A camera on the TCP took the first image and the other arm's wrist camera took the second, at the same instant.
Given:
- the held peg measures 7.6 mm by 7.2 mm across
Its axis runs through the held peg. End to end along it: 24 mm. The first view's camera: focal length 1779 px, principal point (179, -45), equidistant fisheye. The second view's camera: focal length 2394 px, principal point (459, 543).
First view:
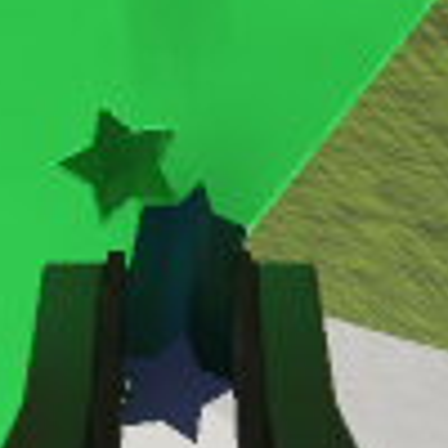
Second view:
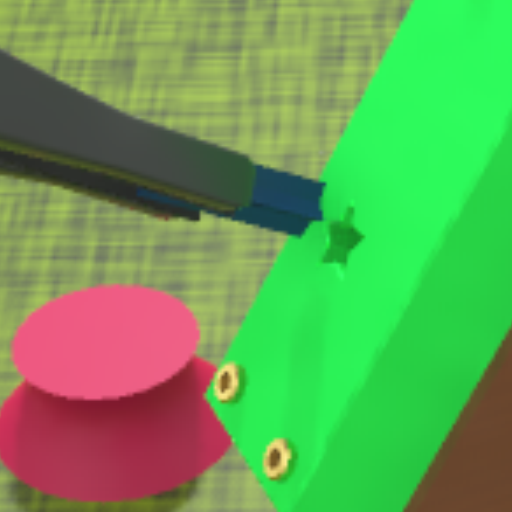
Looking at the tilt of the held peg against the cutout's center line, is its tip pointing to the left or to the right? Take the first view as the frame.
Right
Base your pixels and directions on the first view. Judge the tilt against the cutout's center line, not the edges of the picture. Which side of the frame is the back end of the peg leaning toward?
Left
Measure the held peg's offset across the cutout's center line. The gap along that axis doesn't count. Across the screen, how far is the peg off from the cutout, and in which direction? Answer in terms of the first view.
5.0 mm to the right
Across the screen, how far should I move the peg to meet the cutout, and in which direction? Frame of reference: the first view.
5.0 mm to the left
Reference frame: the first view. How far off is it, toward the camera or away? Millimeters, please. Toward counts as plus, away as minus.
-4.0 mm
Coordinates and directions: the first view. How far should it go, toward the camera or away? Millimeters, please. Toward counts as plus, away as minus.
+4.0 mm
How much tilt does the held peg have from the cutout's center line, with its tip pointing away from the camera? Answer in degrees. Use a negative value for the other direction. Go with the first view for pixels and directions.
1.7
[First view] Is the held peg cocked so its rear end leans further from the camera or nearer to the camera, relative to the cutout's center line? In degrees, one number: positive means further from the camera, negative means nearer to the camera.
-1.7
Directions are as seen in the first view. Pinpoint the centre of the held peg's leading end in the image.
(190, 230)
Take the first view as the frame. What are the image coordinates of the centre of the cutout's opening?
(122, 165)
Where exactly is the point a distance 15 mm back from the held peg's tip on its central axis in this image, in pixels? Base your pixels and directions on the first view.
(178, 322)
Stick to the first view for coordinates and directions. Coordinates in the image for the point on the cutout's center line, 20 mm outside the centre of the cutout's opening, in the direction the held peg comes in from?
(111, 290)
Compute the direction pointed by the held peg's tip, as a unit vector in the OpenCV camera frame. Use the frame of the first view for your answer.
[0.05, -0.24, 0.97]
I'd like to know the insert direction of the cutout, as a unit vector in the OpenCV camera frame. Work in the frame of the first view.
[0.01, -0.27, 0.96]
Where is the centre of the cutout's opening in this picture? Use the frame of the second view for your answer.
(340, 240)
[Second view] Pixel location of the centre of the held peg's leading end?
(308, 206)
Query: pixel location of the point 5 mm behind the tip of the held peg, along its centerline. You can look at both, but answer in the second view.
(276, 197)
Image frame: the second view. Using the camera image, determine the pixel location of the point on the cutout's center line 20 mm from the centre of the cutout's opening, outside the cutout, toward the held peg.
(202, 201)
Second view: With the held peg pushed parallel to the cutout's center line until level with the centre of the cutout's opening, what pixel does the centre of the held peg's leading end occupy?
(322, 210)
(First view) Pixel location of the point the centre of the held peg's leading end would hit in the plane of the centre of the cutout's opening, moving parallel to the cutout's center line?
(190, 219)
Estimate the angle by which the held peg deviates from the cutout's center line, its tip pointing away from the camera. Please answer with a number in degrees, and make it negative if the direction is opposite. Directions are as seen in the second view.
3.1
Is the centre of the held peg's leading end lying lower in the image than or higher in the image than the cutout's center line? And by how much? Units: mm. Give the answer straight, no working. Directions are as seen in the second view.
Higher, 3.0 mm
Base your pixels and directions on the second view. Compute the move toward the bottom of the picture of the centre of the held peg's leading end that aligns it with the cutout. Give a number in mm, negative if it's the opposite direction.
3.0
